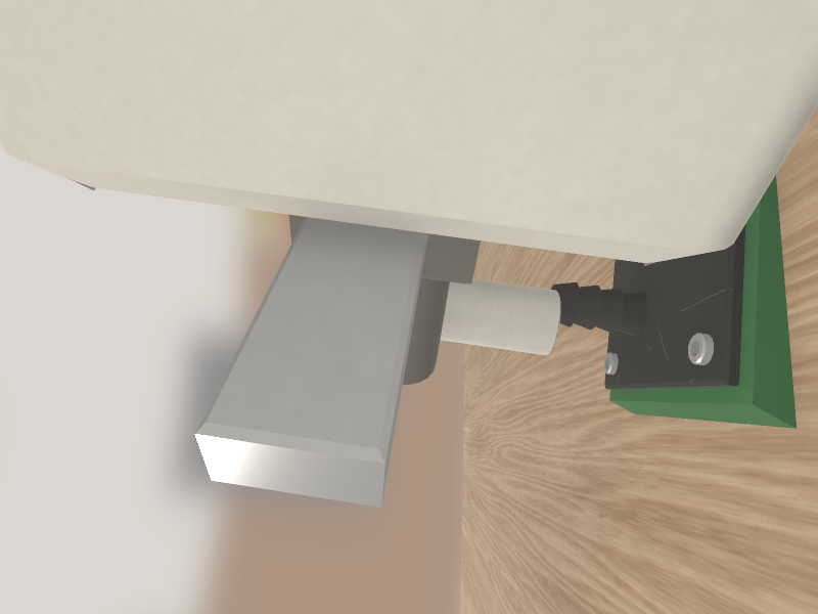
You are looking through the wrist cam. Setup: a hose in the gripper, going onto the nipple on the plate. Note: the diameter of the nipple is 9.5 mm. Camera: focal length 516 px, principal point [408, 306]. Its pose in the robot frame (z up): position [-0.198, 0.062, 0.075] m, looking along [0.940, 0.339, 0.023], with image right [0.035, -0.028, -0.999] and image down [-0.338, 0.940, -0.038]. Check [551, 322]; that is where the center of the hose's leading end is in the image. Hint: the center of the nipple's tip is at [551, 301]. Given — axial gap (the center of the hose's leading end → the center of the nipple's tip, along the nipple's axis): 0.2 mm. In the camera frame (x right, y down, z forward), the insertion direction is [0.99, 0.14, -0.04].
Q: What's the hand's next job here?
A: Shift the hose 4 mm toward the top of the picture and 3 mm to the far side. Then guide it straight on.

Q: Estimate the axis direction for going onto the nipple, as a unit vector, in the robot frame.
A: [-0.05, 0.09, -0.99]

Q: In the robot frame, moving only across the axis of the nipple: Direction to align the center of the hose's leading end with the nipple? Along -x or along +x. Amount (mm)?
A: 5 mm +x

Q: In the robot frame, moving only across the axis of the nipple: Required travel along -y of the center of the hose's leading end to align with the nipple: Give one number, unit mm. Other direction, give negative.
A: 3

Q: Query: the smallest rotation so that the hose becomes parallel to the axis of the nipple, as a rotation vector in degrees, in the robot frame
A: [0, 0, 0]

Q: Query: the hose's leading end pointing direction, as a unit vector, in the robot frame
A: [-0.05, 0.09, -0.99]
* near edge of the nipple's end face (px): [556, 302]
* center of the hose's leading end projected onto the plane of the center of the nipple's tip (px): [552, 323]
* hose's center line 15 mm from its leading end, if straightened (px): [478, 312]
